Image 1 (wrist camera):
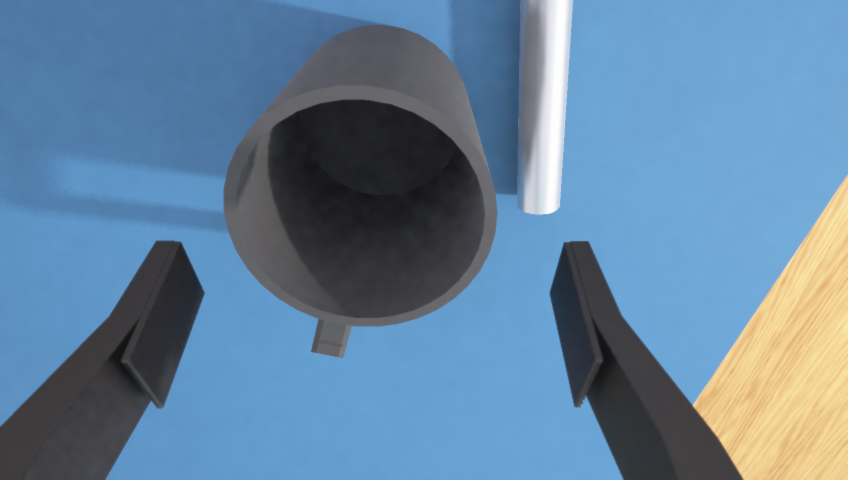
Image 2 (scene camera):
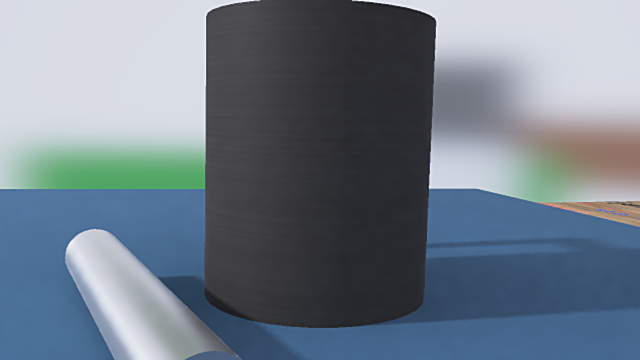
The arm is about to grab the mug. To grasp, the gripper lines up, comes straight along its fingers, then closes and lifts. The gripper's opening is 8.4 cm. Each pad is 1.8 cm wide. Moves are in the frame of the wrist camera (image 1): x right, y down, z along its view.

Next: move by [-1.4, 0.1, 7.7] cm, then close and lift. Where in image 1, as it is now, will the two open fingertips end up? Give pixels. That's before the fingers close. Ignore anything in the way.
[246, 259] and [468, 259]

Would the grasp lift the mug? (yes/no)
yes

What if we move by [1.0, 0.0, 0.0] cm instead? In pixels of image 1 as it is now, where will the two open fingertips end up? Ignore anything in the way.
[236, 267] and [597, 268]

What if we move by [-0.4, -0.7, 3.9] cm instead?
[235, 238] and [510, 238]
